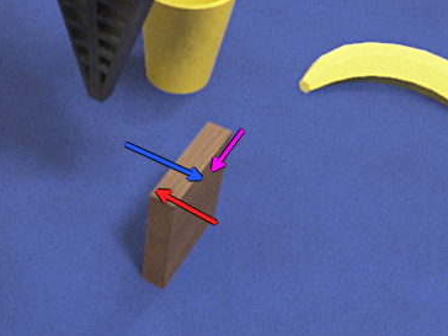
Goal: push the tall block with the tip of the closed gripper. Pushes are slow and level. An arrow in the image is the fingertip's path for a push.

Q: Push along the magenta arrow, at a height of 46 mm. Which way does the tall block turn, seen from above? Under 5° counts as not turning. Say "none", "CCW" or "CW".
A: none

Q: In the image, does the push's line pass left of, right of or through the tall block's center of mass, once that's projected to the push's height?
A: Through it

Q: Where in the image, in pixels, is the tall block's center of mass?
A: (185, 207)

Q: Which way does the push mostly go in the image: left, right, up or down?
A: down
